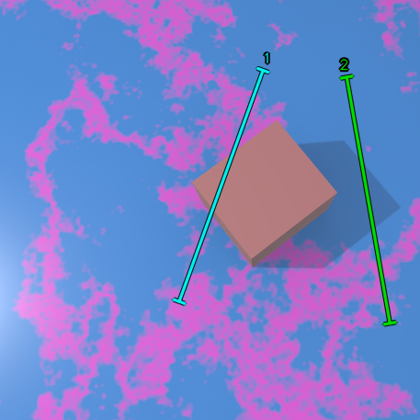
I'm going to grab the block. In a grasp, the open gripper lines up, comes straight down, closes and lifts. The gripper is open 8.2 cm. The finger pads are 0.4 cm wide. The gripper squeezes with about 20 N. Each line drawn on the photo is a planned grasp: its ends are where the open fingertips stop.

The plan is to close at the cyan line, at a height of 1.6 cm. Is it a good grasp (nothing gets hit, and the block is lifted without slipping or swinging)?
No.
